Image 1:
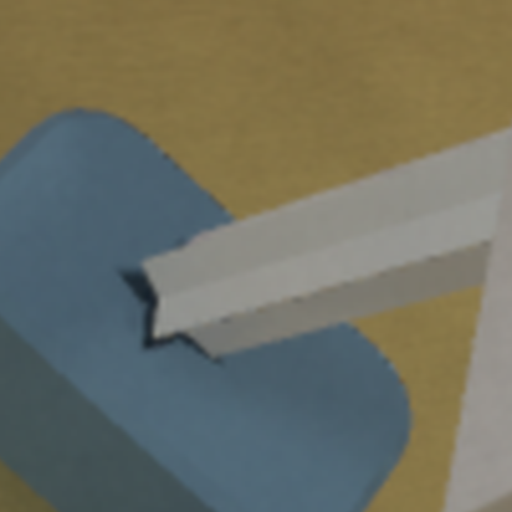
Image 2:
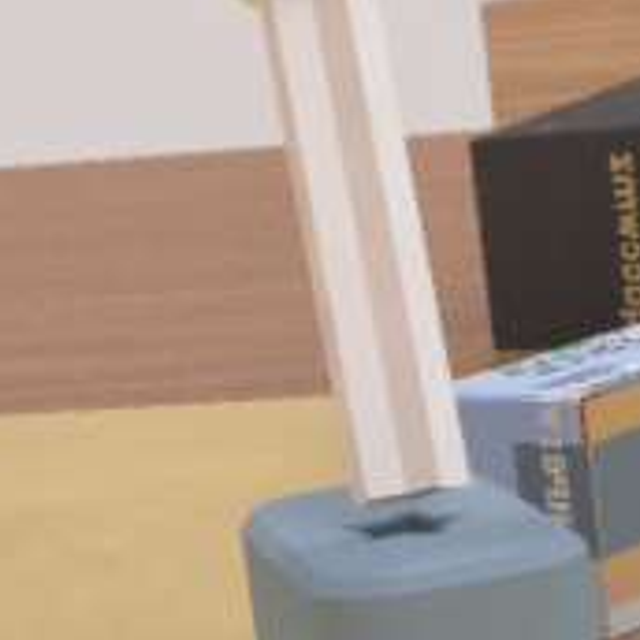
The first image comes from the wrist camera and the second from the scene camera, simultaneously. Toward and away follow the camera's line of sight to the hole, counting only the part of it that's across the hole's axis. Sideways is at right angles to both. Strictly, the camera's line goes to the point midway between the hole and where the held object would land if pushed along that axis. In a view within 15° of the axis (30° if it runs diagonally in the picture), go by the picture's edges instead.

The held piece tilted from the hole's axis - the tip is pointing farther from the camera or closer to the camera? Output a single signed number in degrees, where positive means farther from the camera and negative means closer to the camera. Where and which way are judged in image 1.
-1
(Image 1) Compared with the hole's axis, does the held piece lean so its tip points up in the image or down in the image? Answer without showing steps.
Up
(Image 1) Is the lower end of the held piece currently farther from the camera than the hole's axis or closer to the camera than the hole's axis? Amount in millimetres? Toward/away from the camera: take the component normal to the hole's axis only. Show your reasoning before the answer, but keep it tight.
Image 1: tip at (188, 297), hole at (182, 304)
Image 2: tip at (410, 495), hole at (404, 524)
Let g be the gap along the axis, d the offset away from image 1's camera, and s the offset downward in image 1
s ≈ -0.1 mm
In image 1 it looks 0.8 mm out along the axis: 0.57 g + 0.82 d = 0.8
In image 2 it looks 2.8 mm out along the axis: 0.98 g - 0.03 d + 0.21 s = 2.8
Solving: g = 2.8 mm, d = -1.0 mm
So: Closer, 1.0 mm
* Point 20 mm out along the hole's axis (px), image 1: (273, 214)
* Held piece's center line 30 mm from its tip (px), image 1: (403, 231)
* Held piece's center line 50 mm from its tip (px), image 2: (315, 2)
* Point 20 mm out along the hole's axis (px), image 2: (378, 324)
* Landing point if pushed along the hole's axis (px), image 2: (414, 523)
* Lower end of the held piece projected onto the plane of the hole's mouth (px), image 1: (176, 309)
